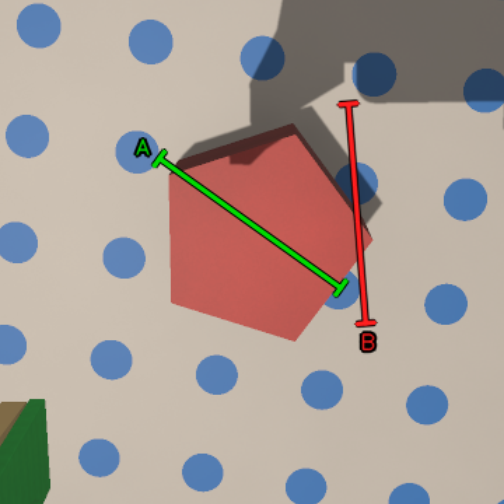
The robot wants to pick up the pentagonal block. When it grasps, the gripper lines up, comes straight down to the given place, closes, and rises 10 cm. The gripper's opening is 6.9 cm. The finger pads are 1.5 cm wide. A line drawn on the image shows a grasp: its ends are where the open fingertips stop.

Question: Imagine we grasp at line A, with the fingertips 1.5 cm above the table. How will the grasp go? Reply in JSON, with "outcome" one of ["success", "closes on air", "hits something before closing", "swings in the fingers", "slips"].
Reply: {"outcome": "success"}
